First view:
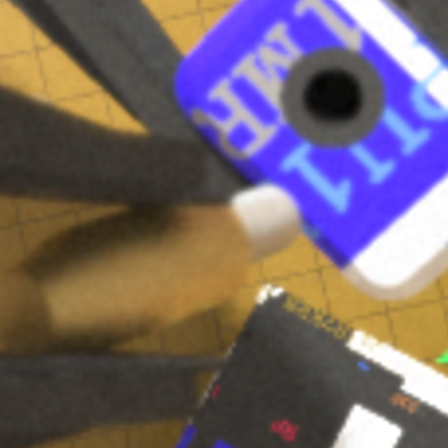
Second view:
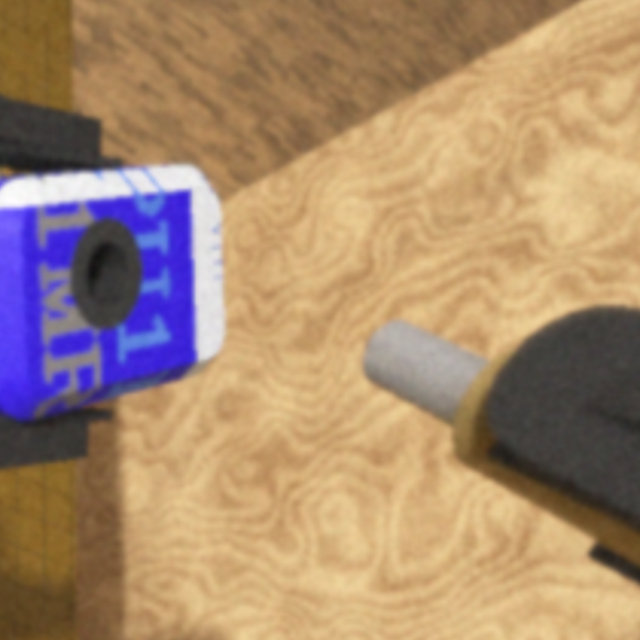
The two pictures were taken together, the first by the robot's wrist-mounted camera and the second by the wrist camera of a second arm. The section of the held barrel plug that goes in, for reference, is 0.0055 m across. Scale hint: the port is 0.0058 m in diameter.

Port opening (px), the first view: [332, 98]
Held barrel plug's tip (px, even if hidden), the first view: [277, 217]
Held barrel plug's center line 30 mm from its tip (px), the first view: [46, 304]
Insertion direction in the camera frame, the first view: [0.37, -0.23, 0.90]
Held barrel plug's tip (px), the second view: [381, 348]
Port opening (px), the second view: [107, 273]
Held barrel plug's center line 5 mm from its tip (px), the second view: [432, 374]
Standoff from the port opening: 23.1 mm
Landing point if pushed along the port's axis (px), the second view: [141, 329]
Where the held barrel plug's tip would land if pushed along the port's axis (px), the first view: [323, 171]

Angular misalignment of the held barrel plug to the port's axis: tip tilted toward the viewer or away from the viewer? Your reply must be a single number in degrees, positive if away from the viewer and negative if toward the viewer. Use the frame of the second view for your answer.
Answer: 11

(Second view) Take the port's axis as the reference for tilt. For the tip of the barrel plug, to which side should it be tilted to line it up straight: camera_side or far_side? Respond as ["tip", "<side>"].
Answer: ["tip", "camera_side"]

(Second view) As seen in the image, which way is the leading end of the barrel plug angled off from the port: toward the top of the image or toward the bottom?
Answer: top

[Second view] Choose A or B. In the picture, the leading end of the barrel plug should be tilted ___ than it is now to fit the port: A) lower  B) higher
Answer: A

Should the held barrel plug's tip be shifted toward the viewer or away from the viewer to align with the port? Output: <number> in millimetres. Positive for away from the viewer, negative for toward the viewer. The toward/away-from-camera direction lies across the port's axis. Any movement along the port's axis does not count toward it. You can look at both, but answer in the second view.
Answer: -5.3

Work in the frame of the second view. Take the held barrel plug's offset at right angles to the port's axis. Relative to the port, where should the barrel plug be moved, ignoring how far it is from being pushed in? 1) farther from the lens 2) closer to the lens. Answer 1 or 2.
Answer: 2

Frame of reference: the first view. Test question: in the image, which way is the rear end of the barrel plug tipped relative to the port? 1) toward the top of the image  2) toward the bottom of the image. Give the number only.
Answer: 2

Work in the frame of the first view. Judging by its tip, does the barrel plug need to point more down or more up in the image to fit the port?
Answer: down
